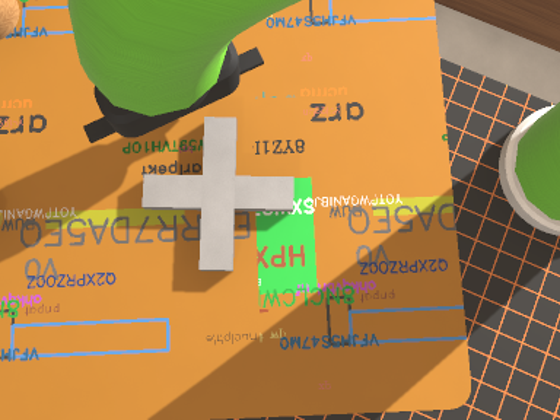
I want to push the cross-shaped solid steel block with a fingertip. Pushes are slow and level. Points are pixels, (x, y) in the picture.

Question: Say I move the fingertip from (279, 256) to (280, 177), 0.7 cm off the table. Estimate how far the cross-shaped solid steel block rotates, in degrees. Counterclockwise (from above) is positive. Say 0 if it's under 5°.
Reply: 24
